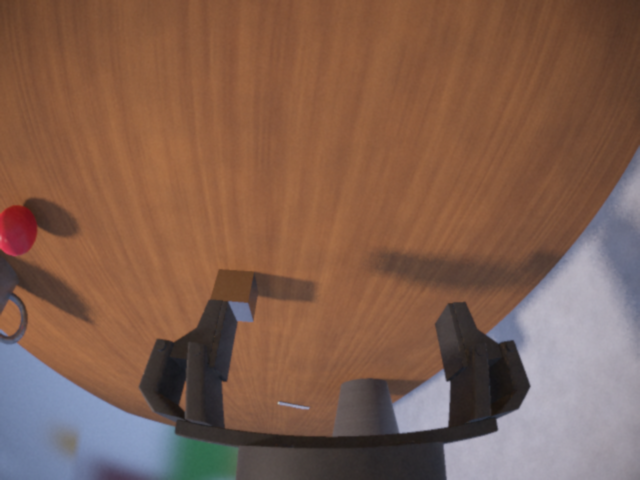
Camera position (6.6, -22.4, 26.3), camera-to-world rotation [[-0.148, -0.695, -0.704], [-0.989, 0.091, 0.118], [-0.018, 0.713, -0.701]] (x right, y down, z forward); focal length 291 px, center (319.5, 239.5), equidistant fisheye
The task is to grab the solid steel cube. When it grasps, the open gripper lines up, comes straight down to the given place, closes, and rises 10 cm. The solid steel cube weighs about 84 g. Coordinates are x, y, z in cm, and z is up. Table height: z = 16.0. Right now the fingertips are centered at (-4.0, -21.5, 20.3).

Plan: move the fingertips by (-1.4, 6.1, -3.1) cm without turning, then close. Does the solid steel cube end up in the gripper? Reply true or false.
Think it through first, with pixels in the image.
Open fingertips: (163, 280) and (311, 287)
Their height above the table: 1.2 cm
Way in: clear.
The fingers overlap it by 1.0 cm from their tips.
Width at the pads: 2.1 cm
Once gripped, the pads press on it head-on.
Weight: about 84 g
Center of mass: (235, 295), 0.9 cm horizontally from the middle of where it's gripped
The pads can hold that.
Answer: true
